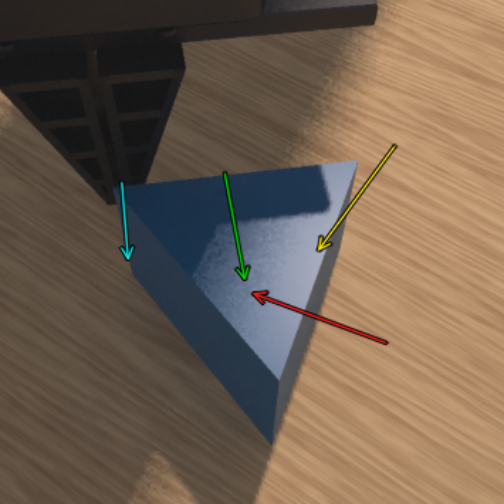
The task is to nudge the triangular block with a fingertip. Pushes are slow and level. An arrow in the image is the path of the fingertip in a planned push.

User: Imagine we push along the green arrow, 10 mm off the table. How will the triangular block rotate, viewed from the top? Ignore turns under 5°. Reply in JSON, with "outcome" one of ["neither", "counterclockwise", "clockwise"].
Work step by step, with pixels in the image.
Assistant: The push goes from (224, 173) to (244, 279).
In the image, it goes mostly down.
The center of mass is at (248, 278). Projected to the push's height, it's at (248, 299).
The push's line passes through the center of mass.
Pushing down, through the center of mass, slides it with almost no turn.
Answer: {"outcome": "neither"}
